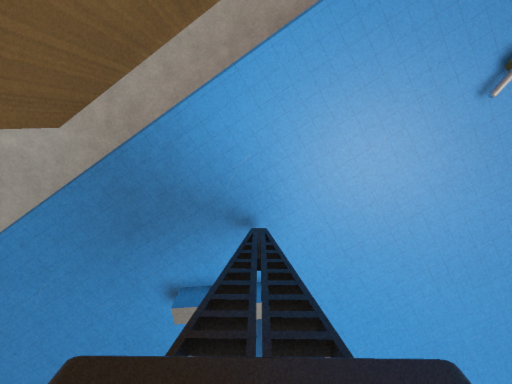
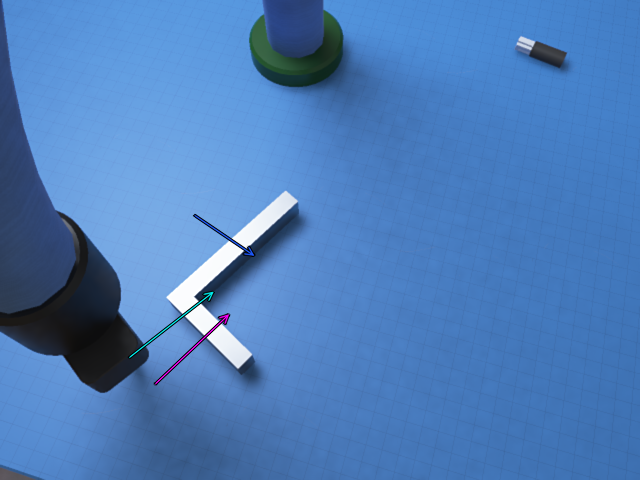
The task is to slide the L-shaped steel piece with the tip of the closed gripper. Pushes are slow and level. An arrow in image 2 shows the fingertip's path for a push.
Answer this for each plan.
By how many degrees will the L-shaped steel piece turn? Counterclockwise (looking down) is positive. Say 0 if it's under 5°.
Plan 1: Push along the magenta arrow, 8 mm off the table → 6
